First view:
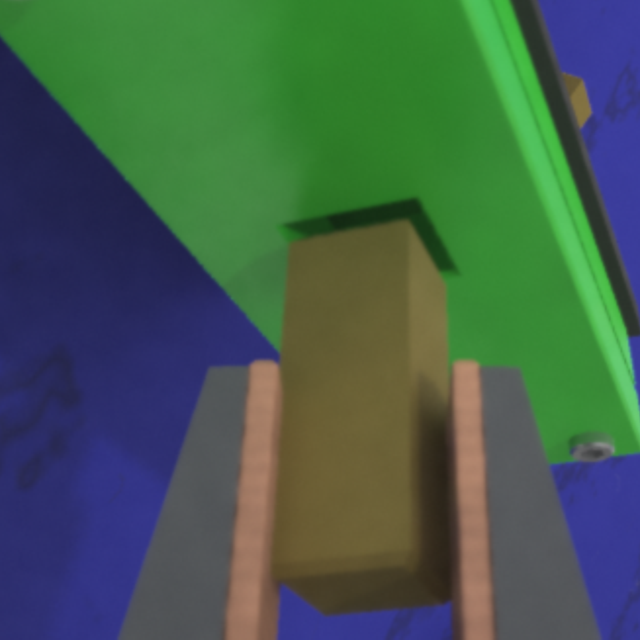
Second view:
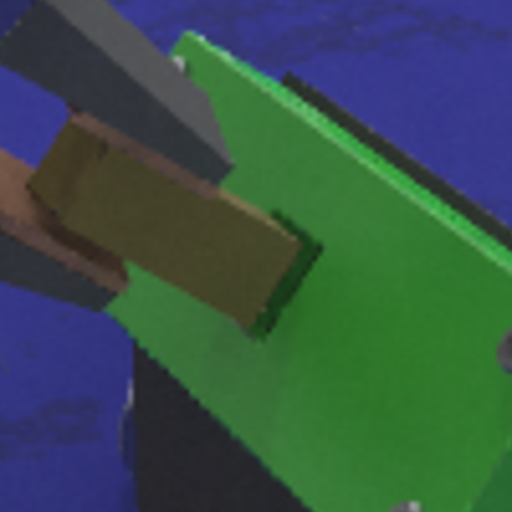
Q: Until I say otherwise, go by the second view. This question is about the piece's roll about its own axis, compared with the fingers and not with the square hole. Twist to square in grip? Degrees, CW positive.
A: +19°
